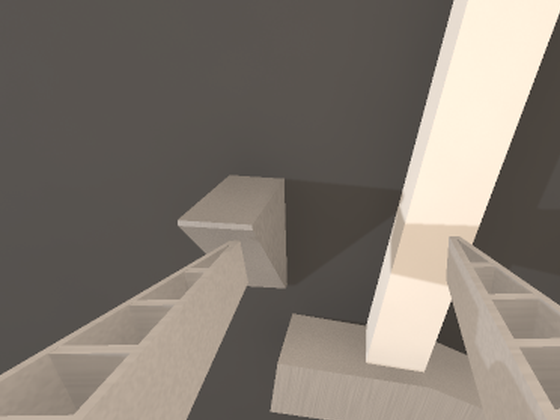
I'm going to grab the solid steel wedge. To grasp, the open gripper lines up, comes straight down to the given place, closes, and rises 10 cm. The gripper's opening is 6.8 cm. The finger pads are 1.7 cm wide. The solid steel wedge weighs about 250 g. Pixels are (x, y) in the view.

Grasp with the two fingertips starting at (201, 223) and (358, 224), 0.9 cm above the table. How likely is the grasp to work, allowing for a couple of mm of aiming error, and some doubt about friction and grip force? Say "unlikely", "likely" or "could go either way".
likely
